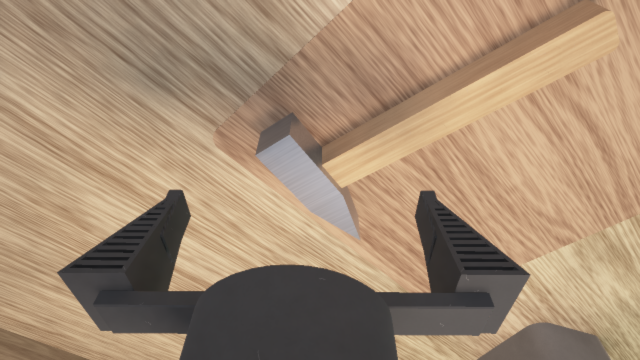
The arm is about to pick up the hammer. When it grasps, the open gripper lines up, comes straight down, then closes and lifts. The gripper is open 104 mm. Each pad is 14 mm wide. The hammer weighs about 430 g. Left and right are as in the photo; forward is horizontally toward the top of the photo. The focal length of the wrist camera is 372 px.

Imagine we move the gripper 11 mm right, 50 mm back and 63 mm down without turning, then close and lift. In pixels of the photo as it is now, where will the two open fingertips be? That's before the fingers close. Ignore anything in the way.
[247, 193] and [403, 193]

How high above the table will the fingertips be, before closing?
15 mm

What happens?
It's held firmly, and lifts cleanly.

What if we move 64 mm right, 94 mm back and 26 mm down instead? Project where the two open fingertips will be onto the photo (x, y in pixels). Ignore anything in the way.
[326, 279] and [482, 280]

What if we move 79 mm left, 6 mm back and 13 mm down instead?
[38, 193] and [249, 193]
